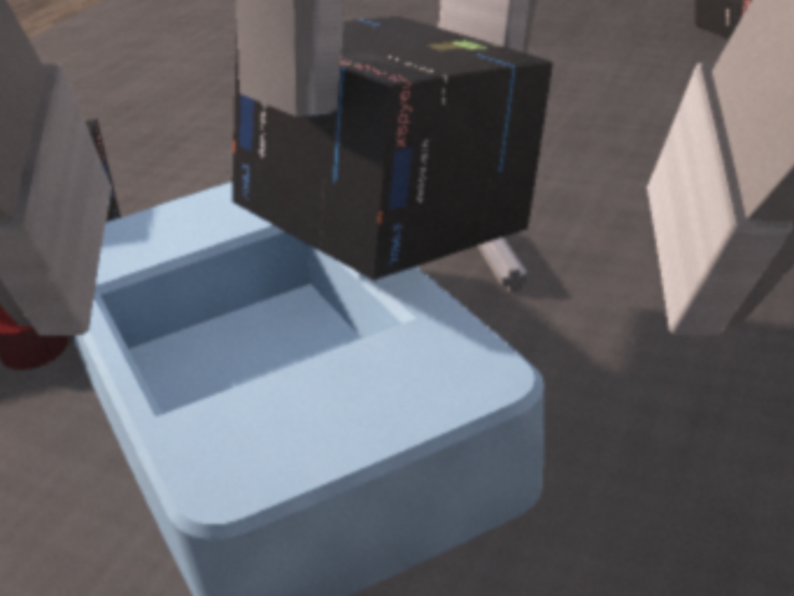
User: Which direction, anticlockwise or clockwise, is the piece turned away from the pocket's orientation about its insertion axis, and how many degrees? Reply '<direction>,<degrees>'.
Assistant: anticlockwise,15

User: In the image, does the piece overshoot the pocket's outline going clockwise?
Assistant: No.

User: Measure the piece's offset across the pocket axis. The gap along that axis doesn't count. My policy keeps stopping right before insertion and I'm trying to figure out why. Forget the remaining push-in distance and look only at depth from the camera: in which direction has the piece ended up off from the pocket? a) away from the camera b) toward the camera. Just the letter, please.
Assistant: a

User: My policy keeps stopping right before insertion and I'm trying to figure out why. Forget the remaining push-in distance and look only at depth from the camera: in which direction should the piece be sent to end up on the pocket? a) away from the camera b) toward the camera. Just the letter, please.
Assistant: b

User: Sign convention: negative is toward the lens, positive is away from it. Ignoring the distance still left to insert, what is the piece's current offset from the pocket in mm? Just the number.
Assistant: 16.9

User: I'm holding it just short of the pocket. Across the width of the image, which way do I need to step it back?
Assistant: To the left.

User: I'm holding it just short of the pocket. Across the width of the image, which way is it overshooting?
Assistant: To the right.

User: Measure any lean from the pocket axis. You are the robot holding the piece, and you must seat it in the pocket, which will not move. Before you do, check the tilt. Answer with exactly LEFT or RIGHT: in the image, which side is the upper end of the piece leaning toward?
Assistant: RIGHT

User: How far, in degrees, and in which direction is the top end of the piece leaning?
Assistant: 11° to the right

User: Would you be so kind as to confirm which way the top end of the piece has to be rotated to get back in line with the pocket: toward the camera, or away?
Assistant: Toward

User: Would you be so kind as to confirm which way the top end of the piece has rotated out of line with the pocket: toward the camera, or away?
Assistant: Away
